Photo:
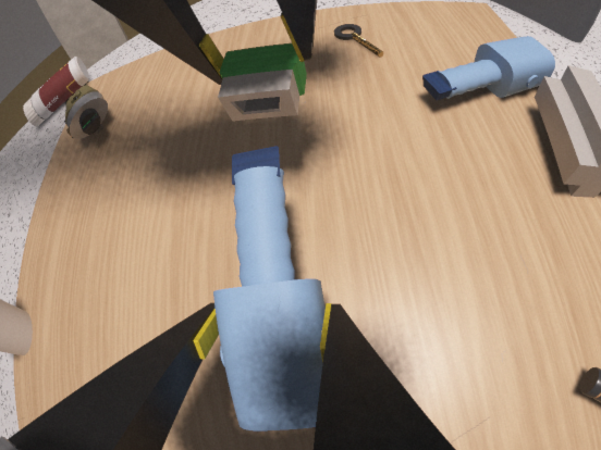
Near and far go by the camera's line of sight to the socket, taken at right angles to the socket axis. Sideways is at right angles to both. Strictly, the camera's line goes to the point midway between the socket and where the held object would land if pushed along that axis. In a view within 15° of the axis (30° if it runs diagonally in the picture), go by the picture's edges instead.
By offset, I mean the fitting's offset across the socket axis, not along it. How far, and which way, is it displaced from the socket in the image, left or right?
2.5 mm right
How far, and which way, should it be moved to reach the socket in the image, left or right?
2.5 mm left
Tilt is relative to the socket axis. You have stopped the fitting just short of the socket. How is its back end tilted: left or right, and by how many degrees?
Right, 8°
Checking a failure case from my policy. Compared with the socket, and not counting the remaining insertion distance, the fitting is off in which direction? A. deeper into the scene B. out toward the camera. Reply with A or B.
A
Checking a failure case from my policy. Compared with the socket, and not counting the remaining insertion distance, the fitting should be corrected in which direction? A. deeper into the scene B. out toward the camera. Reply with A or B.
B
